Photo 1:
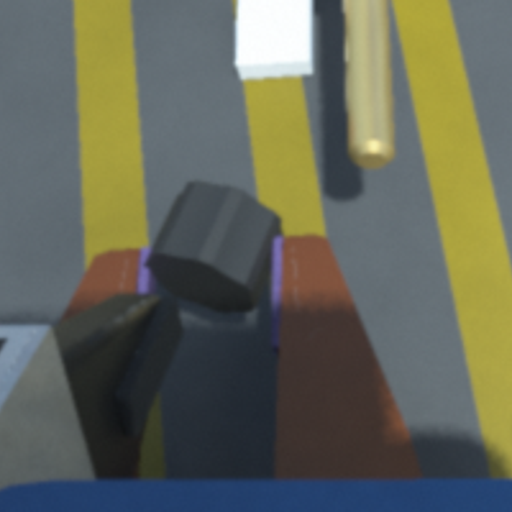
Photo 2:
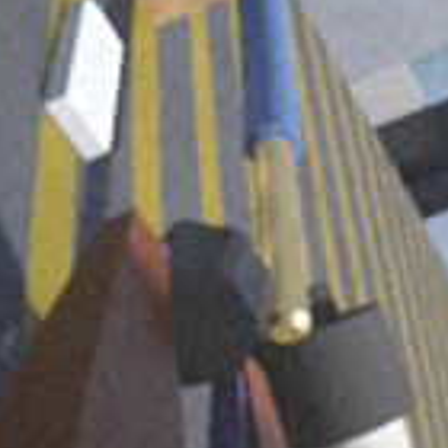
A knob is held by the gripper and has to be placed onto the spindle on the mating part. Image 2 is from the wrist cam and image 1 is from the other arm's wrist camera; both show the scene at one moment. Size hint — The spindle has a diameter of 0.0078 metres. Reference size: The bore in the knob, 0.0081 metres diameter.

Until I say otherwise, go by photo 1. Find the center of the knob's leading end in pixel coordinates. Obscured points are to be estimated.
(233, 213)

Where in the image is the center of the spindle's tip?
(372, 160)

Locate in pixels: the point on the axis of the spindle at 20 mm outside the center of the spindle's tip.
(376, 264)

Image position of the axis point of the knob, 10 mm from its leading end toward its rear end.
(210, 263)

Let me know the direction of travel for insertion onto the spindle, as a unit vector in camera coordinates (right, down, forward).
[-0.10, -0.89, 0.44]

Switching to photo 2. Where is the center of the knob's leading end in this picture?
(203, 277)

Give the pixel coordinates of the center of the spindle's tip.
(286, 332)

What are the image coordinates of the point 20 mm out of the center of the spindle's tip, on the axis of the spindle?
(293, 434)

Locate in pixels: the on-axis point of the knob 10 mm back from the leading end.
(193, 312)

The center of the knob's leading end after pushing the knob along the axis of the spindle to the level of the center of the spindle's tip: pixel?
(204, 245)

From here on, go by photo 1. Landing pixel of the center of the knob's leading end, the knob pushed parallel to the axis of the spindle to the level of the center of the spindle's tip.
(233, 180)

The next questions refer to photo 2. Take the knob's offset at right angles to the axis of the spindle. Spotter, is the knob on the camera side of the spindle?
Yes

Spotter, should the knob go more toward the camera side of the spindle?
No

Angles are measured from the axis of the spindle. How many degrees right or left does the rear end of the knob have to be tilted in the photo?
7° right.

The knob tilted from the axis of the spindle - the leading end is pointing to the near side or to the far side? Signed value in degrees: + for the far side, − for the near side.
19

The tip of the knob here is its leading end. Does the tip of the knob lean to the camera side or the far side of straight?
It leans to the far side, by 19°.

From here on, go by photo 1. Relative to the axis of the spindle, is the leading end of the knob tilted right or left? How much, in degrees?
Right, 20°

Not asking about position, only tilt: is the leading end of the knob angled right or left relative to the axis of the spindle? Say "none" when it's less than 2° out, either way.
Right

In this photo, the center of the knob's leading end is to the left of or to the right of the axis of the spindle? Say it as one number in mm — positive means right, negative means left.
-23.1

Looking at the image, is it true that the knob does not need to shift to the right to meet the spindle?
No
